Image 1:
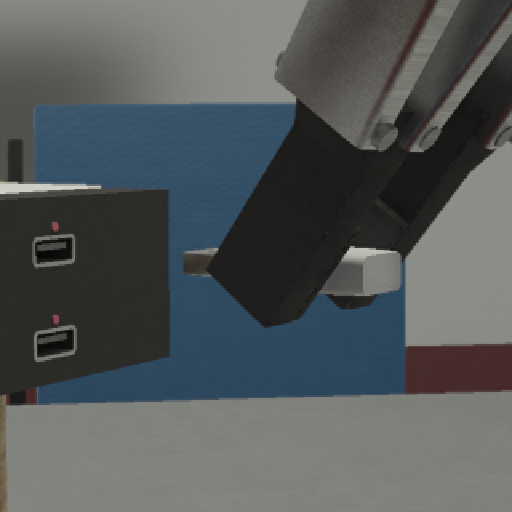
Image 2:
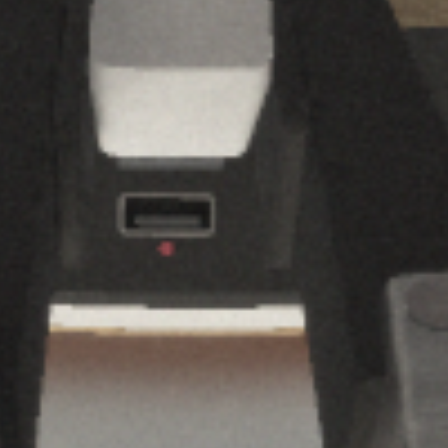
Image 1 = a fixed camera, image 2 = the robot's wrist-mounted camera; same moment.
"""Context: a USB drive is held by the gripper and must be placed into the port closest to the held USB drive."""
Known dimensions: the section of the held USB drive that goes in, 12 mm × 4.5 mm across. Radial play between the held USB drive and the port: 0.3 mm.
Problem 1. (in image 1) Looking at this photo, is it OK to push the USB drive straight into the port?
Yes. It's lined up and straight, so push it straight in.
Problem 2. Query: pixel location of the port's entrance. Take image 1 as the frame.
x=54, y=250
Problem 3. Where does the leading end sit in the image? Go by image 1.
x=199, y=260
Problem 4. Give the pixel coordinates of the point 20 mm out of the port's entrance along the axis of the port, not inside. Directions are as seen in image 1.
x=123, y=255
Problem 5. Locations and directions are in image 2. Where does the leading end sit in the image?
x=170, y=150
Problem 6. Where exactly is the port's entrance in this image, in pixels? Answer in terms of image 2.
x=167, y=214
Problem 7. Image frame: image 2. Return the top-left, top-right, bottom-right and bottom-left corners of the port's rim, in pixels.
x=124, y=197, x=209, y=198, x=209, y=231, x=123, y=230
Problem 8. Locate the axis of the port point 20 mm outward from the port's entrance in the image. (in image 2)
x=169, y=186
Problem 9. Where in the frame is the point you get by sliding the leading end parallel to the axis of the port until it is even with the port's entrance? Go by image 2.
x=166, y=213
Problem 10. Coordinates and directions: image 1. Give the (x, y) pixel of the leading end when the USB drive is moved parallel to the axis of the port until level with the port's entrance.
x=54, y=250
